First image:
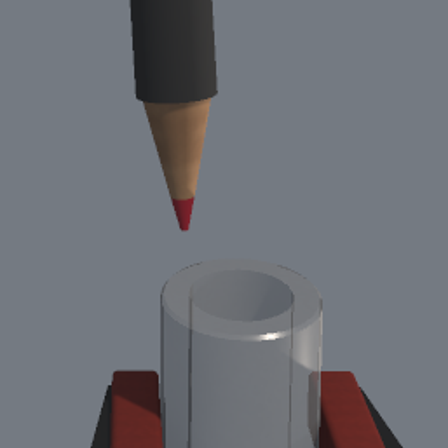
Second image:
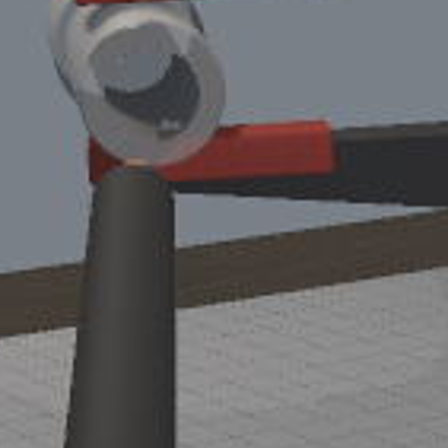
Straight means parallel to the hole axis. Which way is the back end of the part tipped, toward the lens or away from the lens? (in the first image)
Away from the lens

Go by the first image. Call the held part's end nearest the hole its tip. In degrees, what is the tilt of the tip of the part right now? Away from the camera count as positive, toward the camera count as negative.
-6°

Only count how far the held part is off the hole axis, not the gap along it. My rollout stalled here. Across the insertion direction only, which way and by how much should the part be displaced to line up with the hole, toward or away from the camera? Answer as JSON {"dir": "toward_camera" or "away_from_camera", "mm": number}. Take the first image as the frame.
{"dir": "toward_camera", "mm": 2.8}

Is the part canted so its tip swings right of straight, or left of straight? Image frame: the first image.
Right

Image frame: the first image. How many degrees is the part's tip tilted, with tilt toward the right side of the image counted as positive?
4°

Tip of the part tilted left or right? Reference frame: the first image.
Right

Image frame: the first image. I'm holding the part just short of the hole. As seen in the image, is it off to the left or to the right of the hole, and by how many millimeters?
To the left, 6.9 mm
